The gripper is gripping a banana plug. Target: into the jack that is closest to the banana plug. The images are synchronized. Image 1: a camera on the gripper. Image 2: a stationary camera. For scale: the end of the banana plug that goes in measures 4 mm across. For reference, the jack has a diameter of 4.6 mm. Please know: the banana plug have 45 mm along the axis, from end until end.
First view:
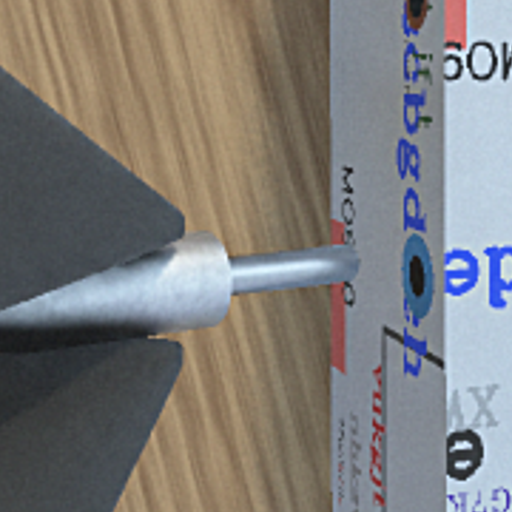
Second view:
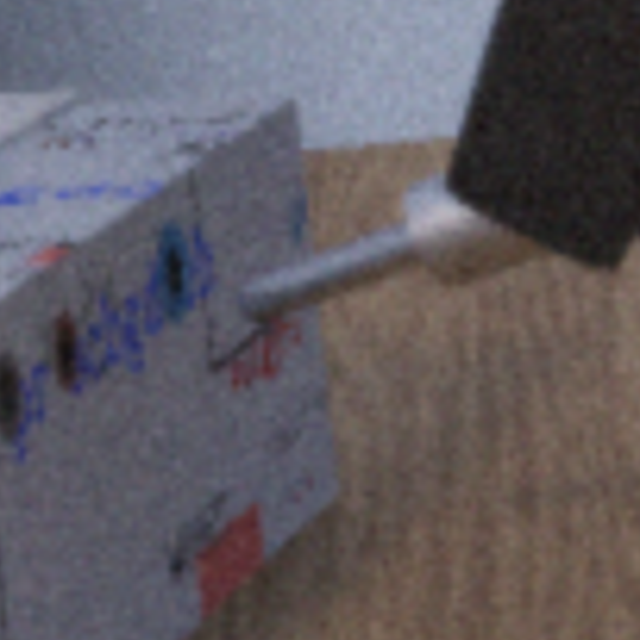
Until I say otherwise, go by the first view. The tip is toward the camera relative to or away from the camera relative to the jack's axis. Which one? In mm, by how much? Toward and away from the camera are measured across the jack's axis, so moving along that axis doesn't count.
Away, 2.5 mm

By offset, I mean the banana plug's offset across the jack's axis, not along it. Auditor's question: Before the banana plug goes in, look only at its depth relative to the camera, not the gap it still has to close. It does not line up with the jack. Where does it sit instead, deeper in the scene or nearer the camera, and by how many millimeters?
Deeper in the scene, 2.5 mm

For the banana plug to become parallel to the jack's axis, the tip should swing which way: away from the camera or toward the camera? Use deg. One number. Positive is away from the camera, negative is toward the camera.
-17.5

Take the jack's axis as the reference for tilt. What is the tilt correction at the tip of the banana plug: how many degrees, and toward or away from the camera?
17.5° toward the camera

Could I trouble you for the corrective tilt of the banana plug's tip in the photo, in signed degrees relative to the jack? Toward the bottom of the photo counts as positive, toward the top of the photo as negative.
+2.4°

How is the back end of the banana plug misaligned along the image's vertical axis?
Tilted down
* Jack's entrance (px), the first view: [417, 276]
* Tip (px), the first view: [352, 262]
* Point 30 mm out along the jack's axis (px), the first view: [138, 296]
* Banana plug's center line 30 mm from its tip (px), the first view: [94, 291]
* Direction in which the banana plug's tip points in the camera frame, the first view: [0.79, 0.01, 0.61]
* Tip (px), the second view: [244, 305]
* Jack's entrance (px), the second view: [173, 272]
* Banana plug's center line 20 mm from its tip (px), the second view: [453, 229]
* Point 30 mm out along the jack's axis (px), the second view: [513, 260]
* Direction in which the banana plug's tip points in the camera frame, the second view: [-0.84, 0.36, 0.40]
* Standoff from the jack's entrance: 6.5 mm
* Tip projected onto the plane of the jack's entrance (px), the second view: [172, 307]
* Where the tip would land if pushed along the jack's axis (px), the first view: [407, 258]

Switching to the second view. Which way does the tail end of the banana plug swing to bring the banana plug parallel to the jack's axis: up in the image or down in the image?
Down

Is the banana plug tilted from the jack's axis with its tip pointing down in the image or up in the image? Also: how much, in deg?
Down, 17.0°
